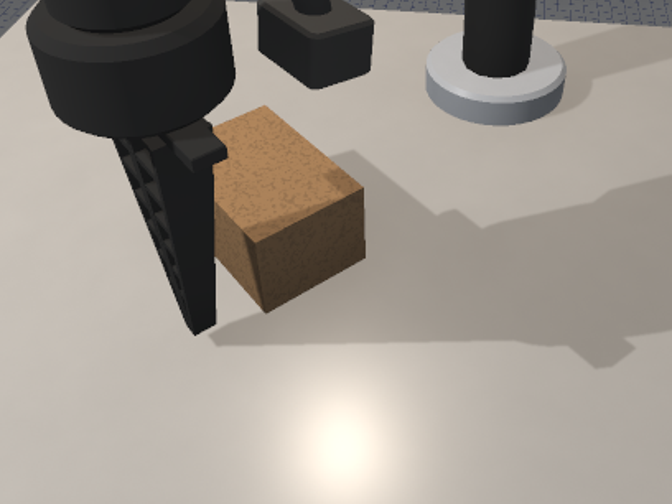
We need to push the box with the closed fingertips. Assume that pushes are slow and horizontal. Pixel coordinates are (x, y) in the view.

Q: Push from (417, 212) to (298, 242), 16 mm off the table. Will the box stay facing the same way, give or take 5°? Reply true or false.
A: false
